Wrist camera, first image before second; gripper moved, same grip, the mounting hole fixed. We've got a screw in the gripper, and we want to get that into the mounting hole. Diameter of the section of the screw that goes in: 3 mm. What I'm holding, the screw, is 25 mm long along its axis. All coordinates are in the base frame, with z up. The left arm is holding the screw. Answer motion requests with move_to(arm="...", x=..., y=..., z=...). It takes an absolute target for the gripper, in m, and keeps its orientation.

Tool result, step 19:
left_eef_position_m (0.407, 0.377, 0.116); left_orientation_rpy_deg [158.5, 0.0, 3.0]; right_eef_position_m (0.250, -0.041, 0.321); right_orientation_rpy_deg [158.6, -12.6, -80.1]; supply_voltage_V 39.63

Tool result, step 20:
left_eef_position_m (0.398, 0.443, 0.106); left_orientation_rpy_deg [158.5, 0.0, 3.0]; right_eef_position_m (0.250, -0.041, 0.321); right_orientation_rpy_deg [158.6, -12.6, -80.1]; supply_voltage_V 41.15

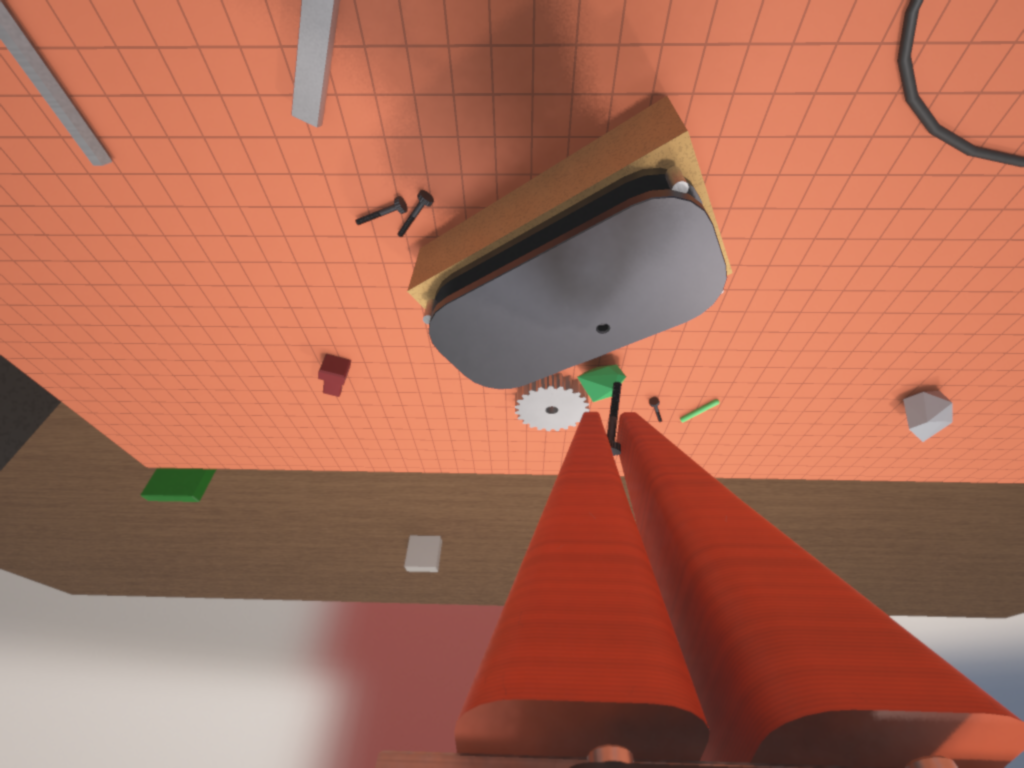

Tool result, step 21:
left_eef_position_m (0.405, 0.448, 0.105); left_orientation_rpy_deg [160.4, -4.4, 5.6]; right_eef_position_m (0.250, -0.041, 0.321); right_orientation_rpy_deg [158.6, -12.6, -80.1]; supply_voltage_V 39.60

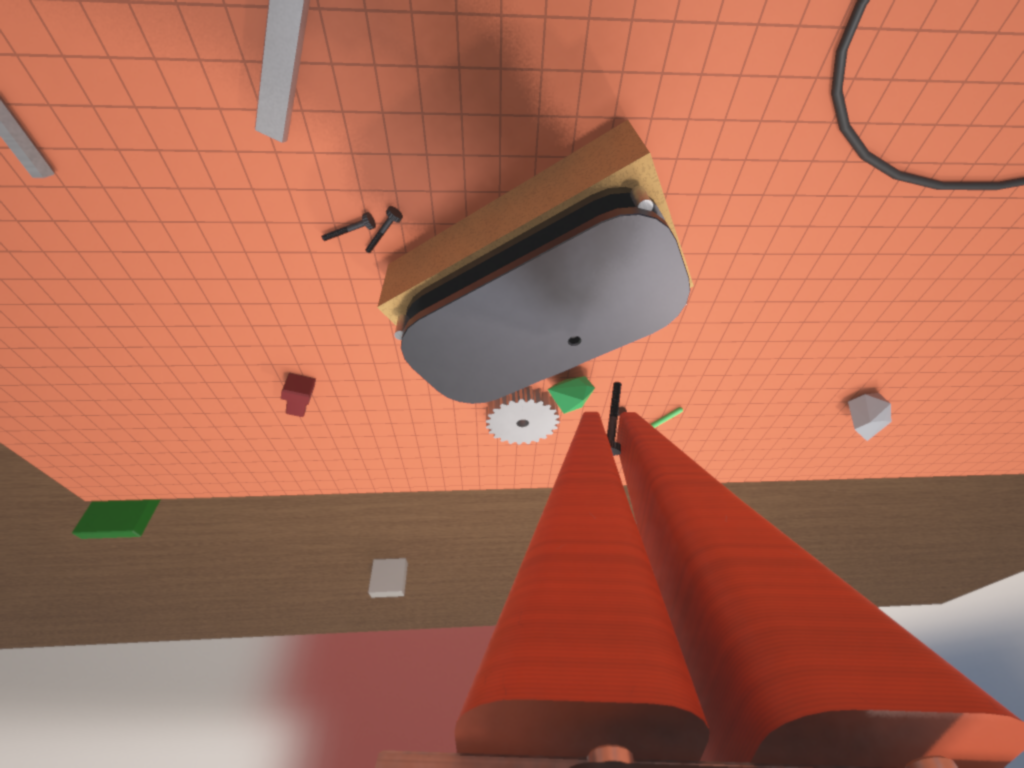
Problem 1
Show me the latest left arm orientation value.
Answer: [160.4, -4.4, 5.6]
